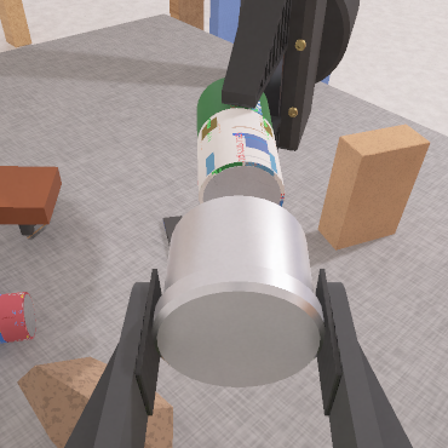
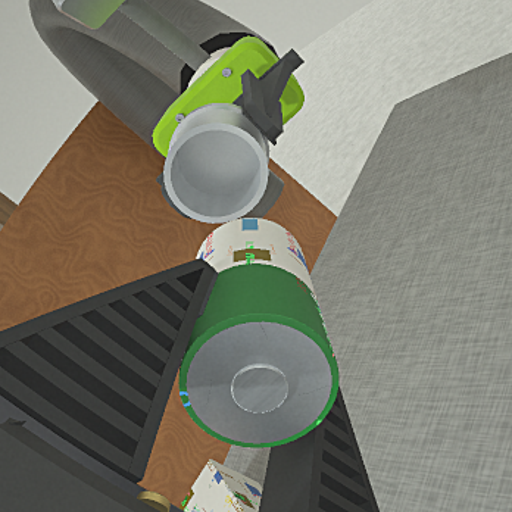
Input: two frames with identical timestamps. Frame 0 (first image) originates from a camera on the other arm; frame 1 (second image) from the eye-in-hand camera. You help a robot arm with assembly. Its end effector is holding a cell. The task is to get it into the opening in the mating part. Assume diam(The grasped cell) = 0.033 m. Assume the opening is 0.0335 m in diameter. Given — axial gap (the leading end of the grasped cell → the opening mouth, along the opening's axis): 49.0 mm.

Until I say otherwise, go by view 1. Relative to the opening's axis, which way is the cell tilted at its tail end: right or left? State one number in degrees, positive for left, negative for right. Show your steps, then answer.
Tip at (241, 198)
50 mm back along its center line: (234, 124)
If it were straight, that would be at (241, 130)
The difference has a component of 7.3 px left
At about 2.23 px/mm, that's 7.3 / 2.23 = 3.3 mm
Its tail end leans asin(3.3 / 50) = 4° that way, so its tip points right
Answer: 4

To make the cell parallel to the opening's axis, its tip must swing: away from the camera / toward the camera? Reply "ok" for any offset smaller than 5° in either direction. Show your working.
Tip at (241, 198)
50 mm back along its center line: (234, 124)
If it were straight, that would be at (241, 130)
The difference has a component of 5.9 px toward the camera
At about 2.08 px/mm, that's 5.9 / 2.08 = 2.8 mm
Its tail end leans asin(2.8 / 50) = 3° that way, so its tip points away from the camera
Answer: ok

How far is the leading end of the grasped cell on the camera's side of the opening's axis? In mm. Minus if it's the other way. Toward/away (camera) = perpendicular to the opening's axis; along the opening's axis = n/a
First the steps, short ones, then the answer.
View 1: tip at (241, 198), opening at (238, 251)
View 2: tip at (250, 270), opening at (215, 174)
Let g be the gap along the axis, d the offset away from view 1's camera, and s the offset to the right in view 1
s ≈ 1.2 mm
In view 1 it looks 20.0 mm out along the axis: 0.68 g - 0.73 d = 20.0
In view 2 it looks 26.6 mm out along the axis: 0.31 g + 0.57 d + 0.76 s = 26.6
Solving: g = 49.1 mm, d = 18.4 mm
Answer: -18.4
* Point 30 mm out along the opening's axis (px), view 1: (238, 188)
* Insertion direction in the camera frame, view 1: [0.00, 0.76, -0.66]
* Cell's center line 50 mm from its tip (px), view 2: (256, 358)
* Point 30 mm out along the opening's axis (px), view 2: (211, 203)
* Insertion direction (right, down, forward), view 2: [-0.22, -0.53, 0.82]
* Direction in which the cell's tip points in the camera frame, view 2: [-0.24, -0.45, 0.86]
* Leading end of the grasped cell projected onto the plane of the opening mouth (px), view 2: (248, 209)
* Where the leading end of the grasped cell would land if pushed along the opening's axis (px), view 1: (242, 294)

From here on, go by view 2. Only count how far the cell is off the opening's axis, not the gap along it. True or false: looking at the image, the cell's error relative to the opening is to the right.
True

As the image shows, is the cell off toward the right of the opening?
Yes

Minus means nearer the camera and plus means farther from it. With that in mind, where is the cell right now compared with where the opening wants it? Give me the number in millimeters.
+13.3 mm
